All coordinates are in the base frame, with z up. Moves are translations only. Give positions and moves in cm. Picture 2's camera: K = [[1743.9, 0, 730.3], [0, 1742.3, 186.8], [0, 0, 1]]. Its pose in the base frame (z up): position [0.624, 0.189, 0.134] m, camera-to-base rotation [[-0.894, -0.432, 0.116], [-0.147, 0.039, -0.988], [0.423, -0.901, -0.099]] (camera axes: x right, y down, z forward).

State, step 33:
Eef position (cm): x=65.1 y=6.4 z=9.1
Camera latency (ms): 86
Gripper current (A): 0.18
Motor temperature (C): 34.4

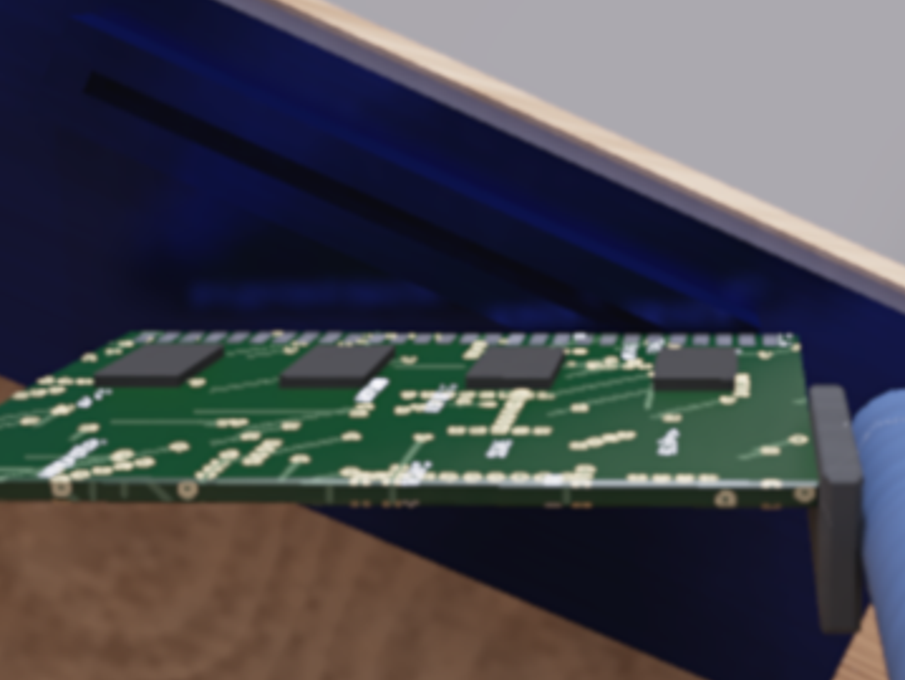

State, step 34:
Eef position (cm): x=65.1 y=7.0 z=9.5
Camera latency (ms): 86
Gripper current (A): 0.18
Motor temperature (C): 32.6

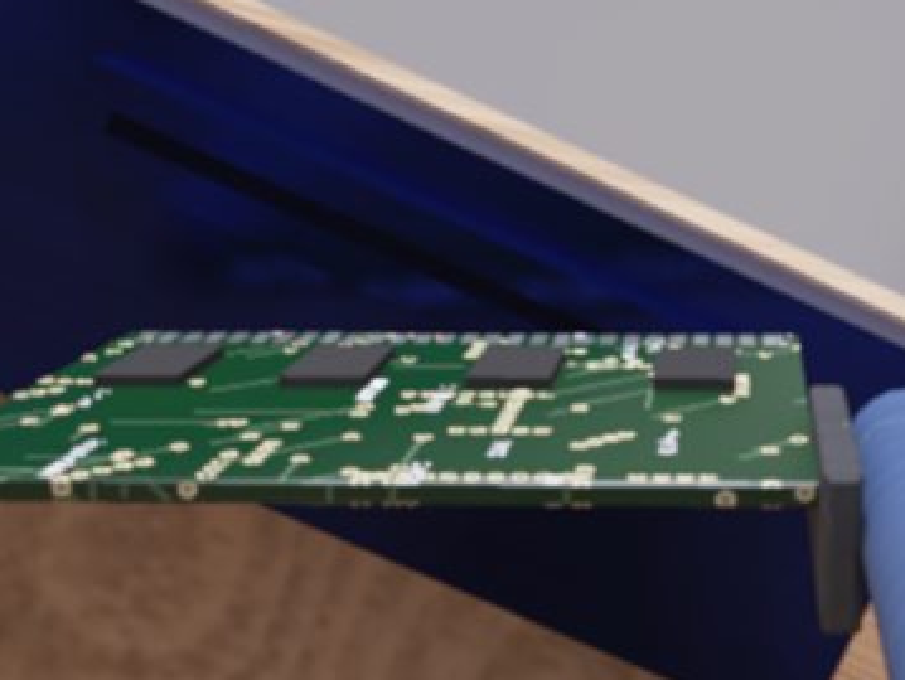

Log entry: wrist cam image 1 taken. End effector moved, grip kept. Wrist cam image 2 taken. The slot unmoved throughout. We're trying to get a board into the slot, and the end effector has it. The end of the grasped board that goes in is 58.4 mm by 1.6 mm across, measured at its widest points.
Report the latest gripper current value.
0.18 A
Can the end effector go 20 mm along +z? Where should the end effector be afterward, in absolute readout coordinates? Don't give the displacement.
x=65.1 y=7.0 z=11.5
